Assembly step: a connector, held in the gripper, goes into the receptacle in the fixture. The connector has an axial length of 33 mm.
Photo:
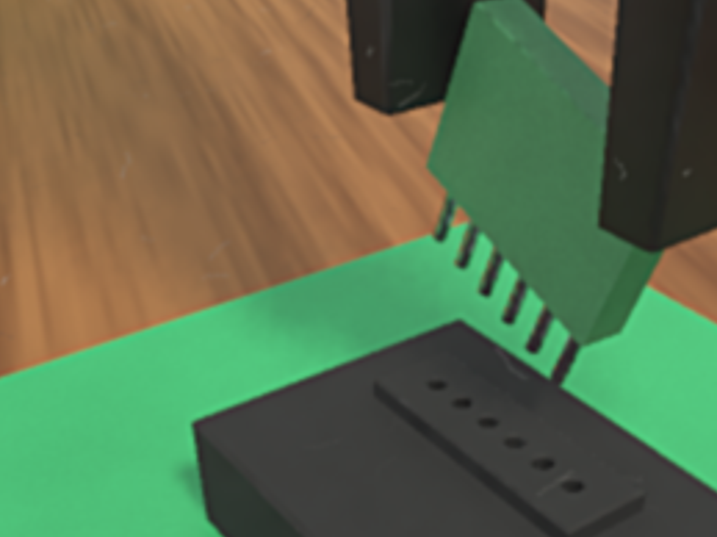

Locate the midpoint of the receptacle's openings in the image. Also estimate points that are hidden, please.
(501, 430)
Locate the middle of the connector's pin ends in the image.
(496, 305)
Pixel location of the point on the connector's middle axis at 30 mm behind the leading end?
(576, 106)
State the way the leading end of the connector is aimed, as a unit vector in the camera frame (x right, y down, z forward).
[-0.26, 0.61, 0.75]
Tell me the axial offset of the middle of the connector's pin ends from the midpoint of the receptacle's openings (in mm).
9.3 mm
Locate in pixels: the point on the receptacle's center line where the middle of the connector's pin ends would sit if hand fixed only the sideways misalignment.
(503, 365)
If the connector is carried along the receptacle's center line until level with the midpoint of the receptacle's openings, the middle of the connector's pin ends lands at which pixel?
(494, 368)
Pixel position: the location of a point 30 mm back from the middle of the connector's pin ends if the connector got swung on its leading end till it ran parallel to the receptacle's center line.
(503, 63)
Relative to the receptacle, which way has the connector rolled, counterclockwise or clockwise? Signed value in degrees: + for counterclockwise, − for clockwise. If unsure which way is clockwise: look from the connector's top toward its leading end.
0.0
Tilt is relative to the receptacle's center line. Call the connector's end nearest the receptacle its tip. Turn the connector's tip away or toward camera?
toward
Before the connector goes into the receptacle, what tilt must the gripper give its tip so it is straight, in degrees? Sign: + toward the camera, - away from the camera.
+14.2°
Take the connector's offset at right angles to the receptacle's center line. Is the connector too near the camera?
No
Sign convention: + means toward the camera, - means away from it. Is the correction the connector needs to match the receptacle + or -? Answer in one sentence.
The correction is +.
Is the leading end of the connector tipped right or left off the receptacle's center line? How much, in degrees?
Left, 15.1 deg
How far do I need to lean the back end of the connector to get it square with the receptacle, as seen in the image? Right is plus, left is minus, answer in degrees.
-15.1°
